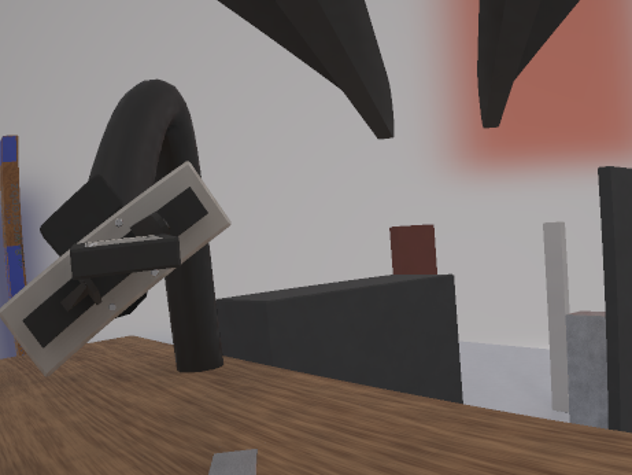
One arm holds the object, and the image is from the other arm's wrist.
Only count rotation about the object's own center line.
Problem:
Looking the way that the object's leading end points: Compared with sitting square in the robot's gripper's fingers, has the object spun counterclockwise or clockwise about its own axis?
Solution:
counterclockwise
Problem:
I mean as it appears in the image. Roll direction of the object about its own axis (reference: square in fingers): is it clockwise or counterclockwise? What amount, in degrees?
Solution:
clockwise, 31°
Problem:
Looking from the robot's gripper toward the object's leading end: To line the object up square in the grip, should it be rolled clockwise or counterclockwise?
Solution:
clockwise
